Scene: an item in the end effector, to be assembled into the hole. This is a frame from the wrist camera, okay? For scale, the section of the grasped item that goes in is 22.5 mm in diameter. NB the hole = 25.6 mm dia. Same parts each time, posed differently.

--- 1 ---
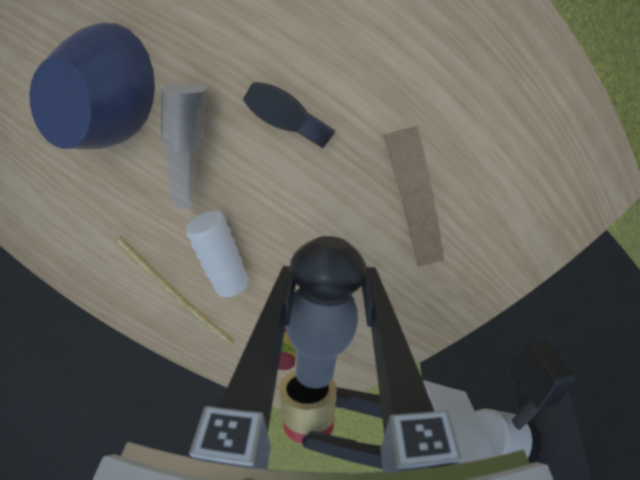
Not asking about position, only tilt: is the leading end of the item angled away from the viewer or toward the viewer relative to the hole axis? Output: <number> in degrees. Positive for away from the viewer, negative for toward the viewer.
0
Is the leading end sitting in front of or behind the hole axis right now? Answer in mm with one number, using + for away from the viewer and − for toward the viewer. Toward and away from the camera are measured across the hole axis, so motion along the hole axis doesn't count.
+4.3
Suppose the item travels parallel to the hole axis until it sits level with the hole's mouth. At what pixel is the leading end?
x=314, y=382
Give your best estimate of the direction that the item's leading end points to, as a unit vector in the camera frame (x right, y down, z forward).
[-0.11, 0.92, 0.37]

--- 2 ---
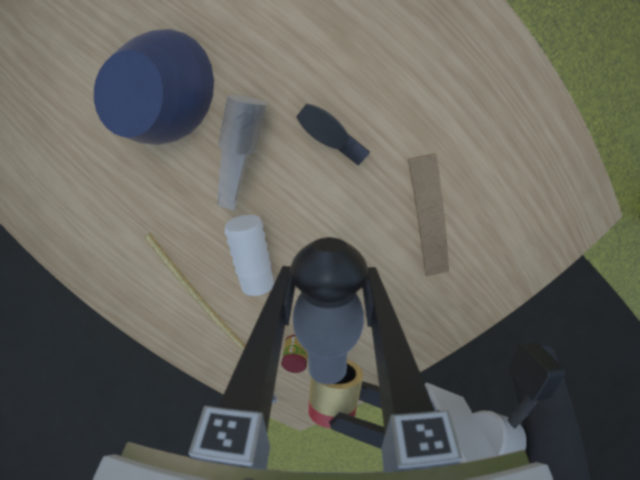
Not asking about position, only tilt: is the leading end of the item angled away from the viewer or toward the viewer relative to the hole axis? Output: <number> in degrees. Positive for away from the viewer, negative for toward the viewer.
+11
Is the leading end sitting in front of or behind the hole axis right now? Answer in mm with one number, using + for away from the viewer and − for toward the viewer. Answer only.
-14.0
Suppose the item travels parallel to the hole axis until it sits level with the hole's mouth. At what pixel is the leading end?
x=325, y=384
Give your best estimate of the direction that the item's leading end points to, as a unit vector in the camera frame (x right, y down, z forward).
[0.00, 0.90, 0.43]

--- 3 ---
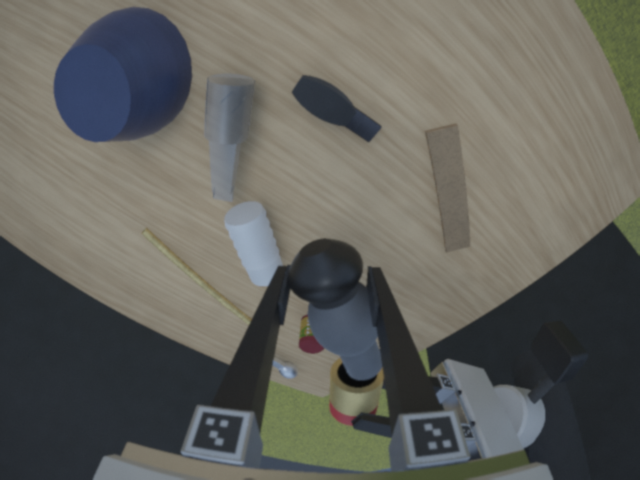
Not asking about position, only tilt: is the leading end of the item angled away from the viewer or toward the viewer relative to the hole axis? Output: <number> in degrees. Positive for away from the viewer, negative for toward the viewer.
+4
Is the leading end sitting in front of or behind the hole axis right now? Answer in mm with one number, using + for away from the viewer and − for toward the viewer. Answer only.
-3.7
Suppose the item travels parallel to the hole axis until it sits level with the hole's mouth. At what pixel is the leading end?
x=363, y=377
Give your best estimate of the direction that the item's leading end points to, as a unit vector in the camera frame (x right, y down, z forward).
[0.34, 0.85, 0.41]

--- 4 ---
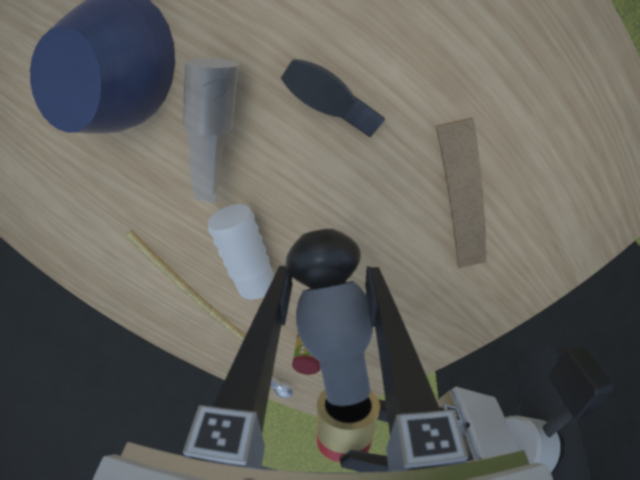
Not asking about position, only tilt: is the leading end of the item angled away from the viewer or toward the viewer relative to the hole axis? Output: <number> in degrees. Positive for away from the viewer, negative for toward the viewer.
-26
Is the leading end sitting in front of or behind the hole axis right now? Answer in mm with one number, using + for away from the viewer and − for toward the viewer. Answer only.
-3.3
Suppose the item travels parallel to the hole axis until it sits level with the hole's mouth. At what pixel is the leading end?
x=347, y=409
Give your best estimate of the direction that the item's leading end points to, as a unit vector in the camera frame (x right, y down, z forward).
[0.18, 0.98, -0.08]

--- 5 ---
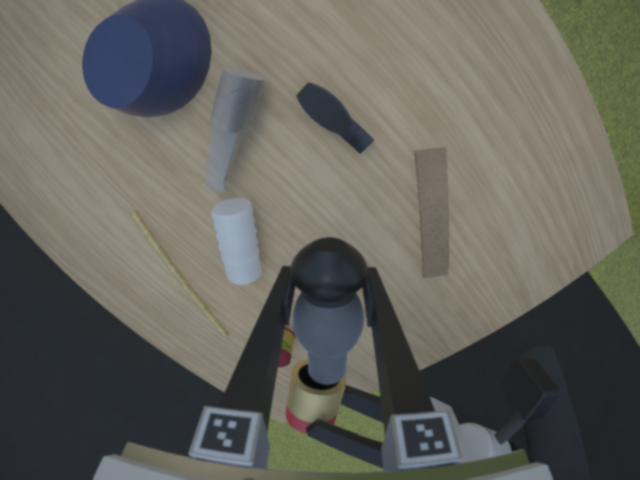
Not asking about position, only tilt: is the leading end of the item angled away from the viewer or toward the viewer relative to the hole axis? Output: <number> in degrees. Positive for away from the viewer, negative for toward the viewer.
+9
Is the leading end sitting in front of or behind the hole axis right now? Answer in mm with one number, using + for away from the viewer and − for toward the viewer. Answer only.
+1.0
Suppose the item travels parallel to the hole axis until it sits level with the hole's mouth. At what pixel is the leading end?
x=326, y=376
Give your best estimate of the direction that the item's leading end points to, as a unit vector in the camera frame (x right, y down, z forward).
[0.00, 0.90, 0.43]
